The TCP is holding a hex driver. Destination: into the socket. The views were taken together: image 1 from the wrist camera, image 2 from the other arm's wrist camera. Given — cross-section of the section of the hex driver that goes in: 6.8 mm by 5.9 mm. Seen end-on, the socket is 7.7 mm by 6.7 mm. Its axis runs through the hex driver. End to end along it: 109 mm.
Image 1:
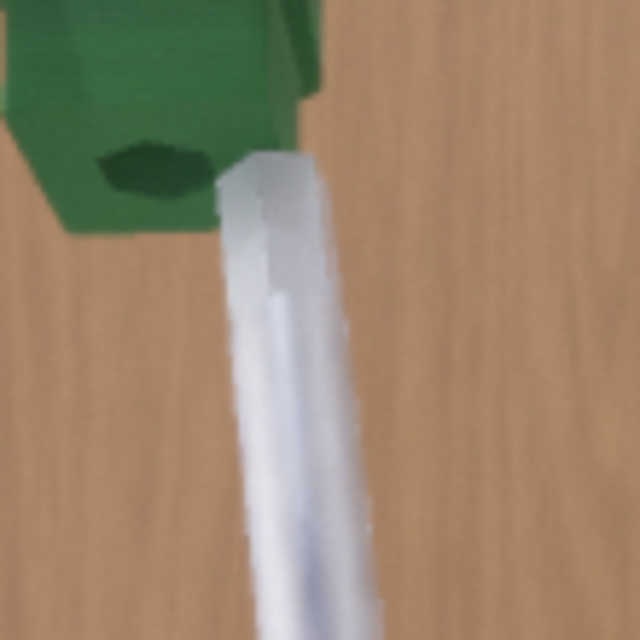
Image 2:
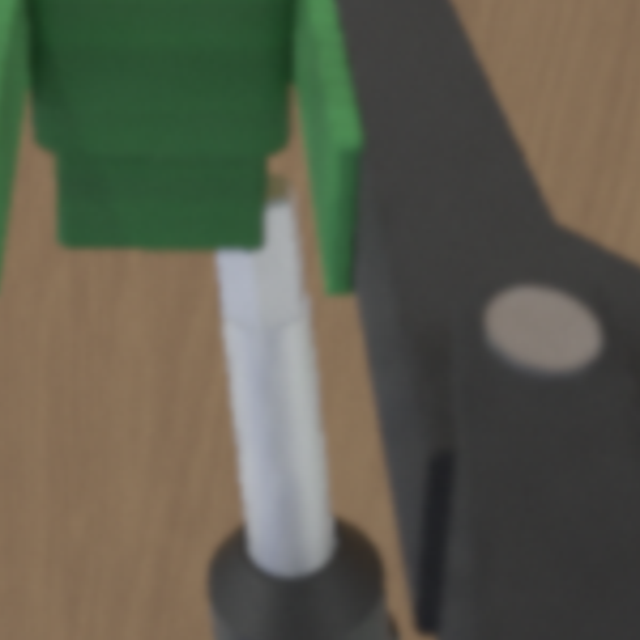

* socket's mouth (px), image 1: [158, 172]
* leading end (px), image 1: [272, 178]
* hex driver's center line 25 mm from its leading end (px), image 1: [313, 563]
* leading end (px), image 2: [252, 187]
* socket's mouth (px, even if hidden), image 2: [163, 178]
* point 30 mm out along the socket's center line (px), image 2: [163, 471]
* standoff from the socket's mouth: 1 mm
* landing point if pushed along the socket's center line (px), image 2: [253, 180]
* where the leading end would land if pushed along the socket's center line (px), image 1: [272, 167]
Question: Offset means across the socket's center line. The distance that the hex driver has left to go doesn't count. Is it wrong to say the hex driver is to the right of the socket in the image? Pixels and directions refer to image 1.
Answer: No
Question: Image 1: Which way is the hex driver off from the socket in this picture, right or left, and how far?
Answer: Right, 7 mm
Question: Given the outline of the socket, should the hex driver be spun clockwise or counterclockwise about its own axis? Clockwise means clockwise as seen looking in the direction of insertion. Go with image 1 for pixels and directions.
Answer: clockwise
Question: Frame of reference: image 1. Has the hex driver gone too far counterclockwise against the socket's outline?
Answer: Yes
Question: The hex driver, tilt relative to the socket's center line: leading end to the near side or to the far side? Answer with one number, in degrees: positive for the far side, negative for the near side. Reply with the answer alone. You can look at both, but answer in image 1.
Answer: 10
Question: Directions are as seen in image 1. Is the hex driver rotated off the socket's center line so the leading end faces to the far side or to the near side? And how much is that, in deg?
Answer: far side, 10°
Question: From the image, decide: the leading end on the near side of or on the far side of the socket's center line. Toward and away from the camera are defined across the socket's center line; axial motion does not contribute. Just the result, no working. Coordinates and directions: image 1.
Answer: near side
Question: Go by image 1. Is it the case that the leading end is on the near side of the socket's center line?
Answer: yes
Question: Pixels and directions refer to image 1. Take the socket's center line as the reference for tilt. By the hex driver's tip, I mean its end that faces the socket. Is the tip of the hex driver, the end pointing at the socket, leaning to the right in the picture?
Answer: No
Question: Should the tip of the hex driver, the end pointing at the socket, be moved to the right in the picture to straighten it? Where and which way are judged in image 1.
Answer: Yes
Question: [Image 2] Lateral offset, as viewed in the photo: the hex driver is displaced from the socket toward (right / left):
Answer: Right
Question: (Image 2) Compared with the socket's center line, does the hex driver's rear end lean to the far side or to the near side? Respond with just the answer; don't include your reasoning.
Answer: near side
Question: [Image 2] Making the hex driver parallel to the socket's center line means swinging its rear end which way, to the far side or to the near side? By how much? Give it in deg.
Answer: far side, 9°
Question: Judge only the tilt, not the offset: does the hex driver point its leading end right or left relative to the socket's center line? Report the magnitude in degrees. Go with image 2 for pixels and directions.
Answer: left, 7°
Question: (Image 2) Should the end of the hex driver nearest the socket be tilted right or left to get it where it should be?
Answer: right
